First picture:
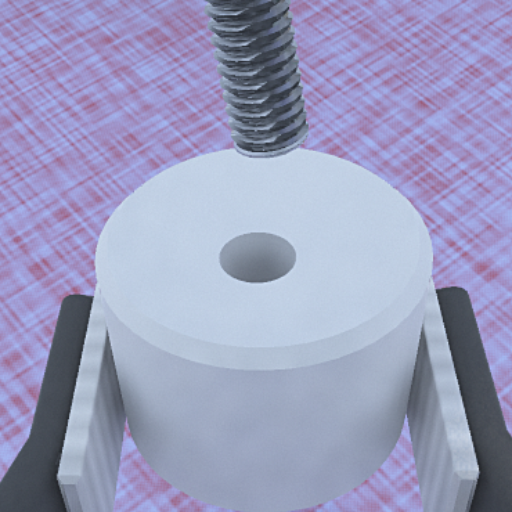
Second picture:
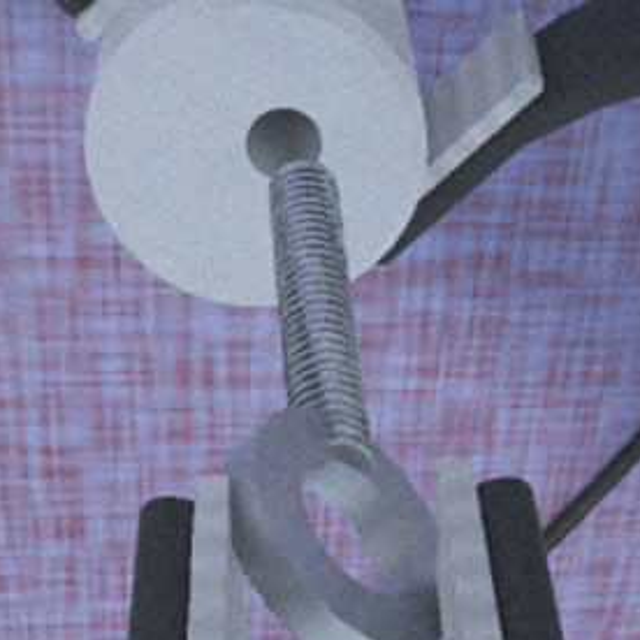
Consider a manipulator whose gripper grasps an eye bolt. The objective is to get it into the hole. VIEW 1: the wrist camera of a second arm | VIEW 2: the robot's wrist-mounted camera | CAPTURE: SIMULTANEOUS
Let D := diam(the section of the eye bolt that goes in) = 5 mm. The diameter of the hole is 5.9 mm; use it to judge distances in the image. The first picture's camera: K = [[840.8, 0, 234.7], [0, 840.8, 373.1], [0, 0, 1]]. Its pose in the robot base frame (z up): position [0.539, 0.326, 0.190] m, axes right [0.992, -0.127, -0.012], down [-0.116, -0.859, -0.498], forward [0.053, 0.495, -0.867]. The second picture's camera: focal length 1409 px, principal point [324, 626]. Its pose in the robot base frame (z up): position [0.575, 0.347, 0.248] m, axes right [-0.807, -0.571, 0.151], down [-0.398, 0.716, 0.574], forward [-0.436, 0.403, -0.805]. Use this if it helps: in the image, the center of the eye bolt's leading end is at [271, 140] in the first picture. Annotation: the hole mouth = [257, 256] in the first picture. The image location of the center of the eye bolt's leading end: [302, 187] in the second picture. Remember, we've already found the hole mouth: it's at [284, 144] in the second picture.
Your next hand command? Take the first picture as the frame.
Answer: Swing the eye bolt's rear end 9° right and 5° closer to the camera, pivoting on its tip. Move the eye bolt 1.1 mm left and 2.9 mm farther from the camera. Then push it straight in.
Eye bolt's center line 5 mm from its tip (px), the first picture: [257, 64]
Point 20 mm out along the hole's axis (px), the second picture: [287, 284]
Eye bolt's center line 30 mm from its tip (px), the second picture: [339, 523]
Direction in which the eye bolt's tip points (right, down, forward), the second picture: [-0.08, -0.82, 0.57]
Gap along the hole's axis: 12.1 mm
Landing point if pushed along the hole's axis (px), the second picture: [299, 109]
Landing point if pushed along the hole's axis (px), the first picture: [272, 281]

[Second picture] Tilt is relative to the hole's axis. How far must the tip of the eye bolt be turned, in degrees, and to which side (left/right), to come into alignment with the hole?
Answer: 3 degrees, right

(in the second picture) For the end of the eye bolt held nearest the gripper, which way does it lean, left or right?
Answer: right

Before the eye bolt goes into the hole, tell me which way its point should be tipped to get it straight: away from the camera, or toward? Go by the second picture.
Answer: Away

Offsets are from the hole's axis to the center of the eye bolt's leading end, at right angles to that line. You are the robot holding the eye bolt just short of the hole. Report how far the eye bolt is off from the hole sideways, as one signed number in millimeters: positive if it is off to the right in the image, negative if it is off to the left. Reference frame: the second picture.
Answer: +1.3 mm

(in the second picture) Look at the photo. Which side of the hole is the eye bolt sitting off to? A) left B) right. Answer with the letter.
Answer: B
